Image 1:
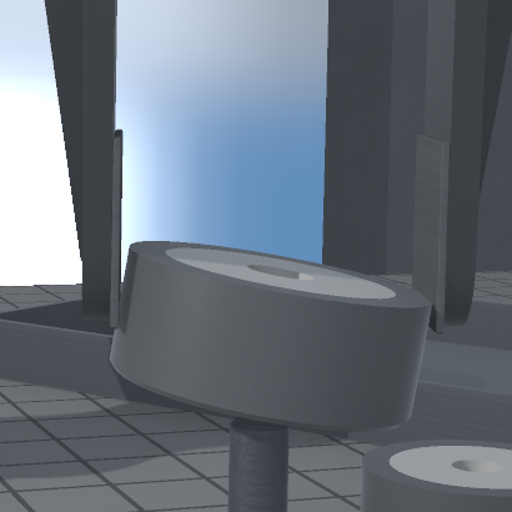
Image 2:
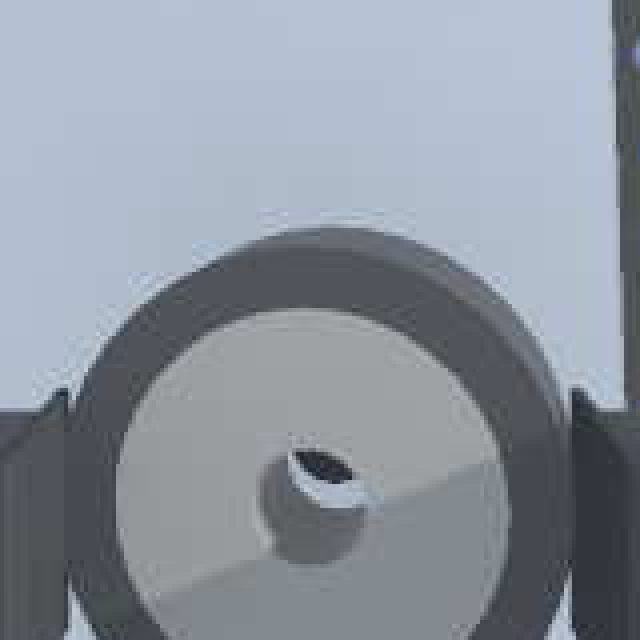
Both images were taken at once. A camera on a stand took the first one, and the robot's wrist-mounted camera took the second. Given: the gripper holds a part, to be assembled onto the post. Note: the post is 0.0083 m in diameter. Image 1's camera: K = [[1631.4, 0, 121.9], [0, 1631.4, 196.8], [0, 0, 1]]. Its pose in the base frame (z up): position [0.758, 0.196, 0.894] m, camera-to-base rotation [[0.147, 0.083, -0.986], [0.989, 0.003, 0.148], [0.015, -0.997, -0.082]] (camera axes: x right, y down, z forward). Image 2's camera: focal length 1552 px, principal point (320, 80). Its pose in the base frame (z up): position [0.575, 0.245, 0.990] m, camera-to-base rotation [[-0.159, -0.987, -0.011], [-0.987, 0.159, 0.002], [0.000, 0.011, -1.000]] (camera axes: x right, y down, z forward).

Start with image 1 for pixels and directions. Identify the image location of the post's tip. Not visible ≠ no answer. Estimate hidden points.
(259, 420)
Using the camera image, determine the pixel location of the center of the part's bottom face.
(258, 389)
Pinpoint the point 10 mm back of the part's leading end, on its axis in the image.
(271, 319)
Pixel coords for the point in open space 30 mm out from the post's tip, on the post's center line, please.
(264, 205)
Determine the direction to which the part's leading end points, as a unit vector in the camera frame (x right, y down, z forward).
[-0.17, 0.98, 0.09]
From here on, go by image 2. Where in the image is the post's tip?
(335, 441)
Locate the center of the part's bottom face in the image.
(338, 457)
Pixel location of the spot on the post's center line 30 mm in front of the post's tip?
(339, 539)
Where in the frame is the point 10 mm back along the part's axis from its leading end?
(321, 486)
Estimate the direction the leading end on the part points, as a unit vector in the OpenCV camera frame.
[0.16, 0.00, 0.99]
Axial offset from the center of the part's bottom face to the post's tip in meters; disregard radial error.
0.0042 m
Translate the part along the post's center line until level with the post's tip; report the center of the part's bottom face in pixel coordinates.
(338, 446)
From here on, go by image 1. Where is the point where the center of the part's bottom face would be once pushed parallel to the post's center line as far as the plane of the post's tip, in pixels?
(257, 419)
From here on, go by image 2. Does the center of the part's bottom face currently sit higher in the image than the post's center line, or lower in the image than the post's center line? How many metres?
lower, 0.0005 m
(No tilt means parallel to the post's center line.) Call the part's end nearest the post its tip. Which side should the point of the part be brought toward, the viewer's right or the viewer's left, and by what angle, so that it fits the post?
The viewer's left, 9.0°
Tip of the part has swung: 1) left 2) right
2
